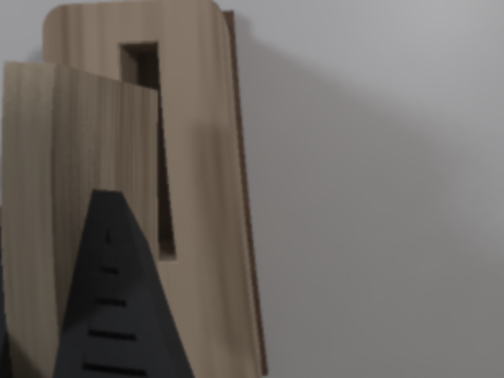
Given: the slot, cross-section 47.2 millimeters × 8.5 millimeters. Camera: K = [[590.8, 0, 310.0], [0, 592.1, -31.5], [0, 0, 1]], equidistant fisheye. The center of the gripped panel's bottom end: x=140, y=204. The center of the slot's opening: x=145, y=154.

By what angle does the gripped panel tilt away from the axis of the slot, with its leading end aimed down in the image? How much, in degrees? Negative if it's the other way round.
2

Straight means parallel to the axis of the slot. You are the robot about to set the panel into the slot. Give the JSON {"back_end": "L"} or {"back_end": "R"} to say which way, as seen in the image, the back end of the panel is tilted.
{"back_end": "L"}

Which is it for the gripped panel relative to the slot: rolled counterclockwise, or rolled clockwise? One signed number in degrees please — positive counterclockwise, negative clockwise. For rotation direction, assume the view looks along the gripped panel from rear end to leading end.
-5

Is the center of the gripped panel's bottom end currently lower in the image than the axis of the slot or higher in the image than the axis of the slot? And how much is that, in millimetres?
9.2 mm lower

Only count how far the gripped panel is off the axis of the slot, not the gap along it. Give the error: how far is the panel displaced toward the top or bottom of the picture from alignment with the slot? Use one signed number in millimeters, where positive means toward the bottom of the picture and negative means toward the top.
+9.2 mm

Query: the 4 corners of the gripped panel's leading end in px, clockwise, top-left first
x=125, y=89, x=157, y=90, x=160, y=313, x=128, y=311

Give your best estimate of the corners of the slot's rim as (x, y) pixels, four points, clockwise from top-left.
x=119, y=44, x=157, y=42, x=176, y=261, x=137, y=262

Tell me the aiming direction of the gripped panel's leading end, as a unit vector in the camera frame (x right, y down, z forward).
[-0.04, 0.25, 0.97]

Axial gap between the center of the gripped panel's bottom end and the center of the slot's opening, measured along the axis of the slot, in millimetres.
Unclear from nearly end-on: roughly 2 to 15 mm. A side view would help.

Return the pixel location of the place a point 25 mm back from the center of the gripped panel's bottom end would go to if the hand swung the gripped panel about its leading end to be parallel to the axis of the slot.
x=112, y=231

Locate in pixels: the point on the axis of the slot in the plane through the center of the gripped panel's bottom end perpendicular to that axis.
x=138, y=158

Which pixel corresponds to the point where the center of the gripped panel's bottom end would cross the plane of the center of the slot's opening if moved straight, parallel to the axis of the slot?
x=148, y=197
